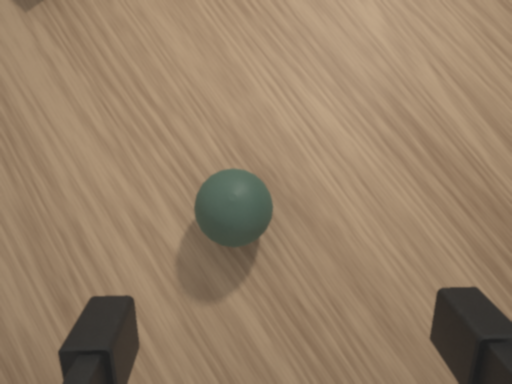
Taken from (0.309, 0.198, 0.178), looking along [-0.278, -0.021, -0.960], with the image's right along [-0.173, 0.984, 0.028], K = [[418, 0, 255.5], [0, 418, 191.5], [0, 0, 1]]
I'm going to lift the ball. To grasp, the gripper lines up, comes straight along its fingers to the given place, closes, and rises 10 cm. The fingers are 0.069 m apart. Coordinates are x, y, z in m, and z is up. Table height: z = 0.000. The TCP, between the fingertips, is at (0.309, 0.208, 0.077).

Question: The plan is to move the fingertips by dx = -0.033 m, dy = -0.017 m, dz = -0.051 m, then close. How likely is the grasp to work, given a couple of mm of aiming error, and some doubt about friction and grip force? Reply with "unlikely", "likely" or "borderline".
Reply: unlikely

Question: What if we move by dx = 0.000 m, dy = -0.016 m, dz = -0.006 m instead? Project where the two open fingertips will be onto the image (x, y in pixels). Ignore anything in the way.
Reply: (78, 310) and (356, 302)
